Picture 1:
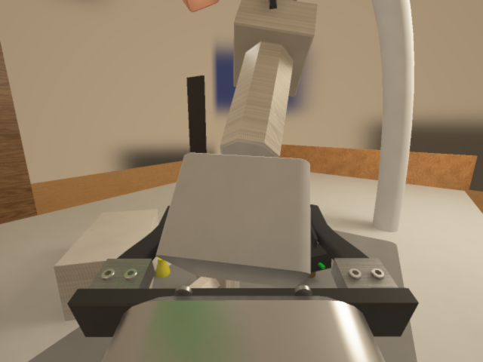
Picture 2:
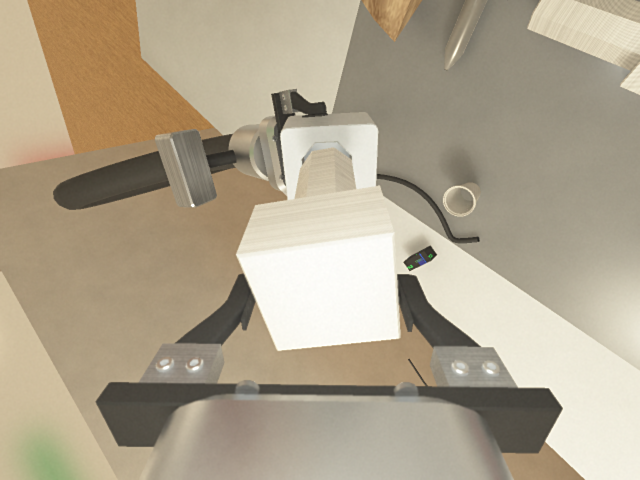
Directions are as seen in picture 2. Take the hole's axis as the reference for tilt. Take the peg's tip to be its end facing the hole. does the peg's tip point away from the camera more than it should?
no
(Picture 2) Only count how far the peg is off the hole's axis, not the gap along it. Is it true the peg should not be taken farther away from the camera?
No
